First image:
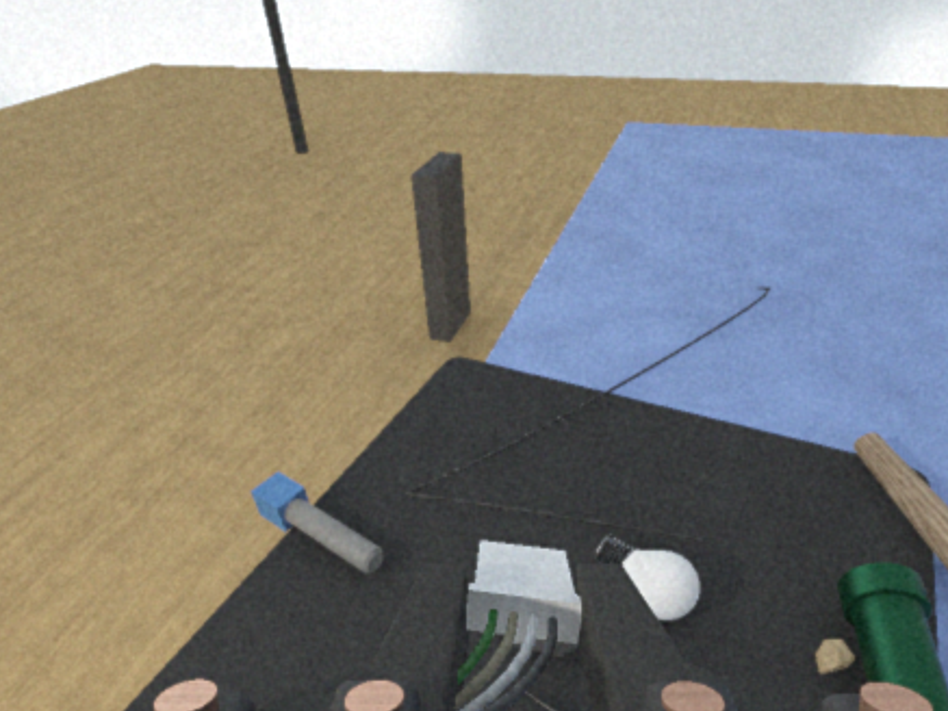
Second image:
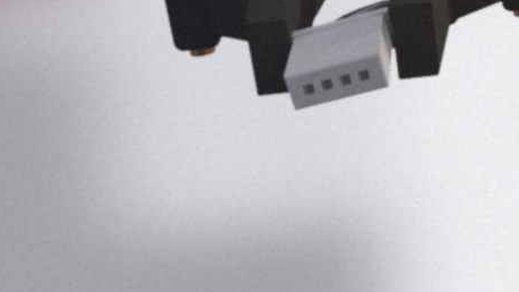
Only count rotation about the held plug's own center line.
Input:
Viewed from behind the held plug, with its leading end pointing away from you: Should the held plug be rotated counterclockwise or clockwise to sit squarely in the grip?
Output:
counterclockwise

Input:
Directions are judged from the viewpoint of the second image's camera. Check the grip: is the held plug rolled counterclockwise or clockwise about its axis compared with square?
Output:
counterclockwise
